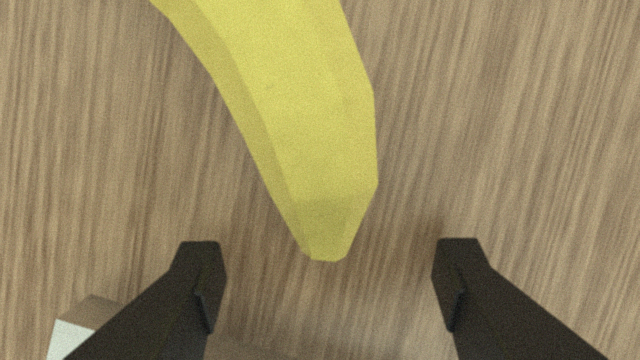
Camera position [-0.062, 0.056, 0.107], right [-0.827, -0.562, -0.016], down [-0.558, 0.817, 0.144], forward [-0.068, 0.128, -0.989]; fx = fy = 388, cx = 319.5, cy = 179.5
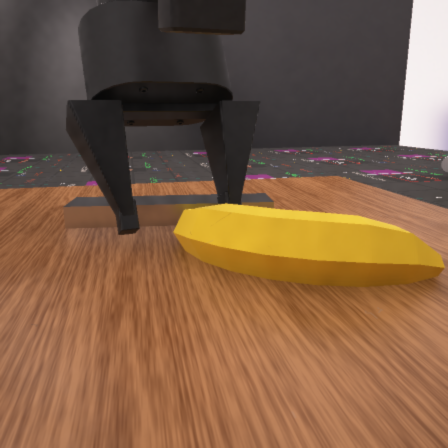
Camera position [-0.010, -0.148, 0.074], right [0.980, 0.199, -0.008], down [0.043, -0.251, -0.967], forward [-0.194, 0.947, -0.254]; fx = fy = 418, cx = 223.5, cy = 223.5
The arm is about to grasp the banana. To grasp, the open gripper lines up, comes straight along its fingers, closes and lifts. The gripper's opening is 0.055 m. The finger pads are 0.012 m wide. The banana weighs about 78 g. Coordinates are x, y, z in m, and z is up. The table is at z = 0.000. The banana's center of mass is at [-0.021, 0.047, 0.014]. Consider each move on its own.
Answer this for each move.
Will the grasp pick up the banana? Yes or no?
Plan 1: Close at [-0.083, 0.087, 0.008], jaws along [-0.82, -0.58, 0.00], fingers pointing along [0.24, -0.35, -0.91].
No
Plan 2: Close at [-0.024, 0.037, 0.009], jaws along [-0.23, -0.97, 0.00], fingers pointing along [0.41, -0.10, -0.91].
Yes
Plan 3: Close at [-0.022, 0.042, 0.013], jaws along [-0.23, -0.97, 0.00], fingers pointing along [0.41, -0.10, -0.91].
Yes
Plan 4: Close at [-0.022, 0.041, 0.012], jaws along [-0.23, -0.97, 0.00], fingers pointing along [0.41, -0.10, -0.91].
Yes
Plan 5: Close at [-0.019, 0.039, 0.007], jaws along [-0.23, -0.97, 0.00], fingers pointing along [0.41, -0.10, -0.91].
Yes
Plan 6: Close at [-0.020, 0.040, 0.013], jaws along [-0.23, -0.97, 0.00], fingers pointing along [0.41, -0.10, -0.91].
Yes
